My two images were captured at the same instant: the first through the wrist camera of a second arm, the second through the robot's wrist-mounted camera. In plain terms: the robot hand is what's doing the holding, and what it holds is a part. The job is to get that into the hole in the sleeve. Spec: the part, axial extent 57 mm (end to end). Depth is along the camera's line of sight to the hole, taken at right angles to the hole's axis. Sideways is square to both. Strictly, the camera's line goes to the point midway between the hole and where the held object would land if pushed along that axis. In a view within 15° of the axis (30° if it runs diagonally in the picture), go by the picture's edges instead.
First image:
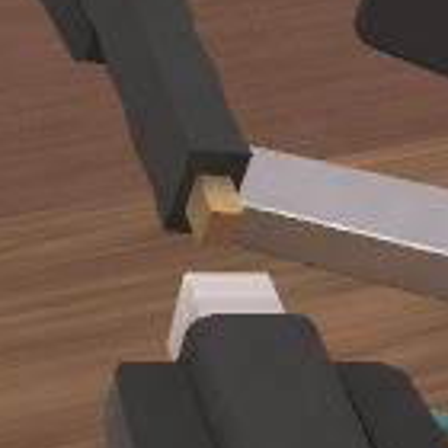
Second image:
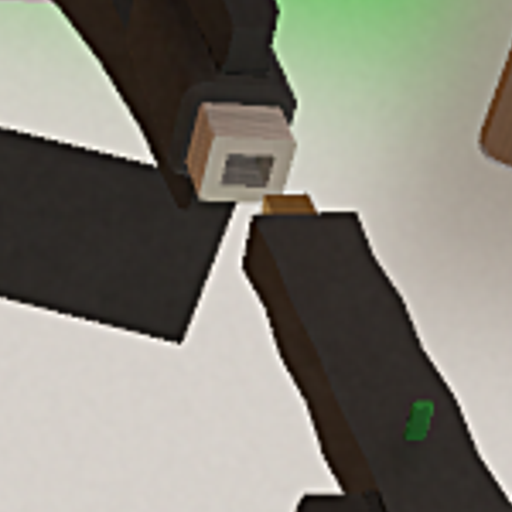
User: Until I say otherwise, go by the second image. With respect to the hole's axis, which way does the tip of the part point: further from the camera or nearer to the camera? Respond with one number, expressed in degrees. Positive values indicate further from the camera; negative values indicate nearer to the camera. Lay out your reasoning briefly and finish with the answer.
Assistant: Tip at (282, 207)
30 mm back along its center line: (398, 446)
If it were straight, that would be at (382, 446)
The difference has a component of 6.5 px further from the camera
At about 10.71 px/mm, that's 6.5 / 10.71 = 0.6 mm
Its rear end leans asin(0.6 / 30) = 1° that way, so its tip points nearer to the camera
Answer: -1
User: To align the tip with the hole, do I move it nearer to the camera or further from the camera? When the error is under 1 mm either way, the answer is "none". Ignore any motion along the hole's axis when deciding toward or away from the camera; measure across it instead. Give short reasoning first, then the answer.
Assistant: The second image: tip at (282, 207), hole at (247, 170)
The first image: tip at (221, 229), hole at (217, 311)
Let g be the gap along the axis, d the offset away from the second image's camera, and s the offset to the right in the second image
s ≈ 1.5 mm
In the second image it looks 3.8 mm out along the axis: 0.57 g + 0.82 d - 0.01 s = 3.8
In the first image it looks 2.5 mm across the axis (right is positive): -0.52 d + 0.85 s = 2.5
Solving: g = 10.1 mm, d = -2.4 mm
Answer: Further
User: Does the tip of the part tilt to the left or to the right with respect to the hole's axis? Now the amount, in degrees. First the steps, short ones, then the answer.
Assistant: Tip at (282, 207)
30 mm back along its center line: (398, 446)
If it were straight, that would be at (382, 446)
The difference has a component of 14.1 px to the right
At about 15.18 px/mm, that's 14.1 / 15.18 = 0.9 mm
Its rear end leans asin(0.9 / 30) = 2° that way, so its tip points to the left
Answer: Left, 2 deg
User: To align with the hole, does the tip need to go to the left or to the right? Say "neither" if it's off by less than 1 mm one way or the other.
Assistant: Left
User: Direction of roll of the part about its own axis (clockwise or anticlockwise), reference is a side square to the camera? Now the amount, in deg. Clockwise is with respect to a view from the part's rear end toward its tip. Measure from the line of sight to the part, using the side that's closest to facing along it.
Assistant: Clockwise, 30 deg
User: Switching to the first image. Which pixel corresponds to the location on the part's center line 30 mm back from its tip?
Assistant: (141, 23)
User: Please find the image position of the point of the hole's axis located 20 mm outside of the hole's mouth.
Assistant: (157, 158)
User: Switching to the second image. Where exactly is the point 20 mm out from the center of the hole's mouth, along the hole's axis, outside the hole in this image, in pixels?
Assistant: (302, 307)
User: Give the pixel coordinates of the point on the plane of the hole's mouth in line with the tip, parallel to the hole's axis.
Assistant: (255, 141)
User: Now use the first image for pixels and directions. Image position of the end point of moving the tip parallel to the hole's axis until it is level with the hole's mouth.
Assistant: (255, 312)
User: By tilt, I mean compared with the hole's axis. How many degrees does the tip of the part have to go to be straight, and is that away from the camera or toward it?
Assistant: 2°, toward the camera
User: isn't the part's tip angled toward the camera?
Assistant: no
